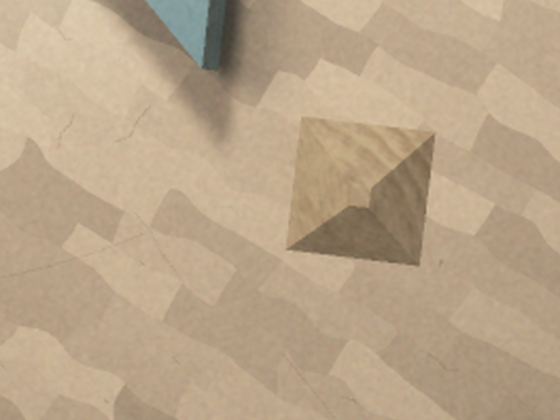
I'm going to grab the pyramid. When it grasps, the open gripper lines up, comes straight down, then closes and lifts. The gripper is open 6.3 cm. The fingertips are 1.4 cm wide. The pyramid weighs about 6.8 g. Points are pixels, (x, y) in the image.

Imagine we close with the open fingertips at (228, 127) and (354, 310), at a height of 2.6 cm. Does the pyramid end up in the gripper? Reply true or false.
false
